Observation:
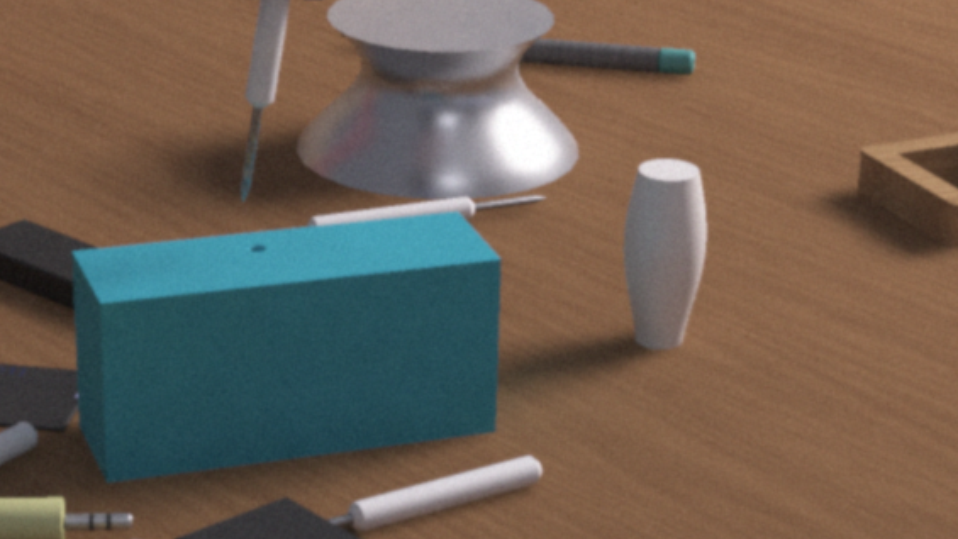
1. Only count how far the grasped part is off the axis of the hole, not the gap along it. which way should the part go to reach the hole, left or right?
right
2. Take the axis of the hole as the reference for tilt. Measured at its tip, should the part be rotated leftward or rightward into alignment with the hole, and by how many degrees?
Rightward, 9.3°
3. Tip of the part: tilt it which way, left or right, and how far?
9.3° to the right
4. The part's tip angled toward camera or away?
toward
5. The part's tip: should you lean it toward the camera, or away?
away
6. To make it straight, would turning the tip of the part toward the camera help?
No
